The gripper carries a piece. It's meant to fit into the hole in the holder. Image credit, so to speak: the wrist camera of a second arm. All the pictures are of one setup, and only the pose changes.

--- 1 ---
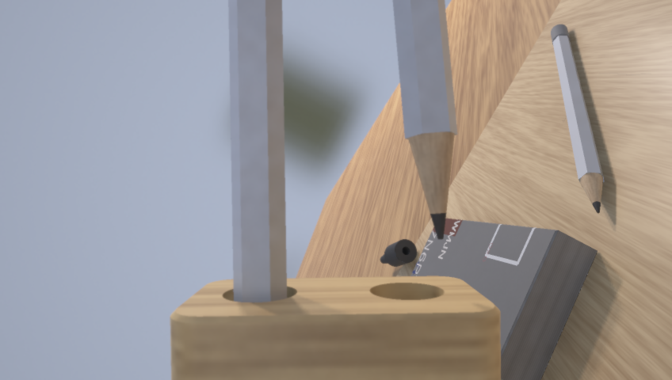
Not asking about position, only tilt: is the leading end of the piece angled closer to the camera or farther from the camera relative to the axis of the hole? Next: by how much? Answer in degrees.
Closer, 4°

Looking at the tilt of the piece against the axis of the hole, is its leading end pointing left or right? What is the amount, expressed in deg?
Right, 4°
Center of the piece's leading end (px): (440, 239)

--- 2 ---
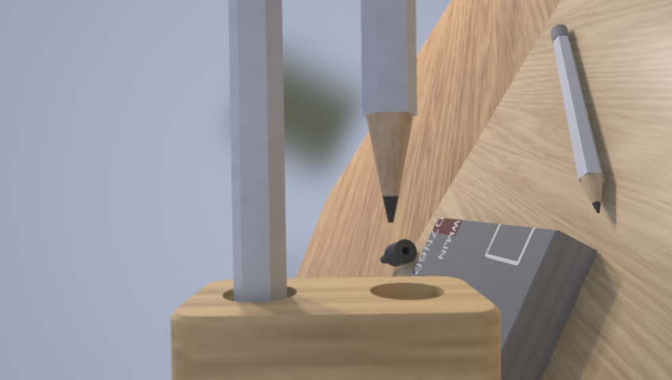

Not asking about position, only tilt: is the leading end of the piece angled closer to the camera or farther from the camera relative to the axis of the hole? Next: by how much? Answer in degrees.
Closer, 1°

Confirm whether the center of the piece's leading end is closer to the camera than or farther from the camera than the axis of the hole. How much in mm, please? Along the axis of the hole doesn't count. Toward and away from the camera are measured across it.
Closer, 3 mm

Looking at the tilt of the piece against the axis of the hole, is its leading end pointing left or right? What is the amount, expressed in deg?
0°
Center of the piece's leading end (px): (390, 222)
